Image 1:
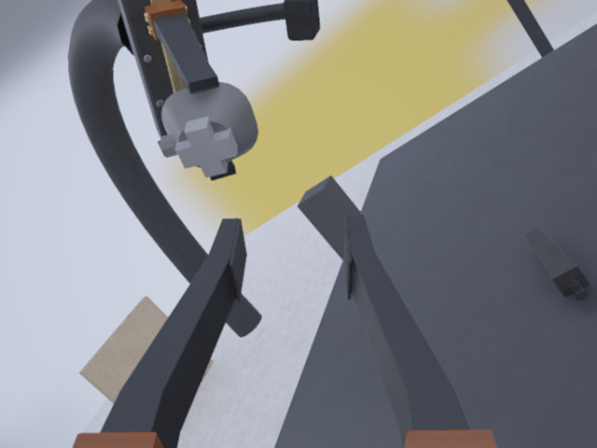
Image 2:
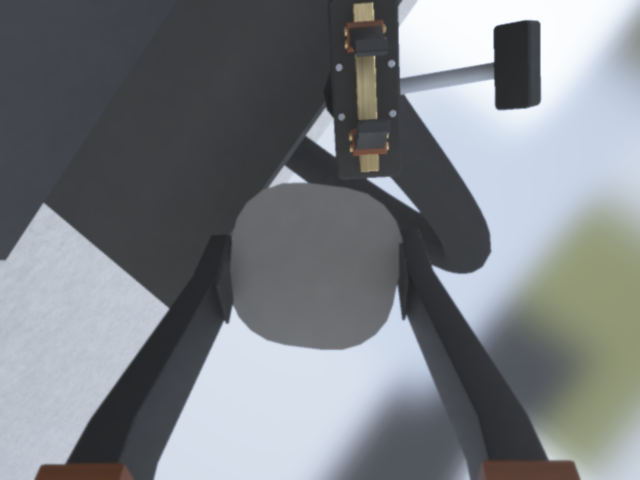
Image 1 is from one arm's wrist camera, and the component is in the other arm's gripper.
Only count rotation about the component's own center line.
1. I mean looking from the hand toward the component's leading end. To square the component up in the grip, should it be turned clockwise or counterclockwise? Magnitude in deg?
Counterclockwise, 10°
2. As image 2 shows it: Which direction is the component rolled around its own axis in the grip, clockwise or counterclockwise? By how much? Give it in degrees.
Clockwise, 10°
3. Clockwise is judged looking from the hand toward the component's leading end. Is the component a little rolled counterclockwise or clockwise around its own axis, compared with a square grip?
Clockwise
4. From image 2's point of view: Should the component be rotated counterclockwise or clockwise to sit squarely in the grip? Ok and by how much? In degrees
Counterclockwise, 10°
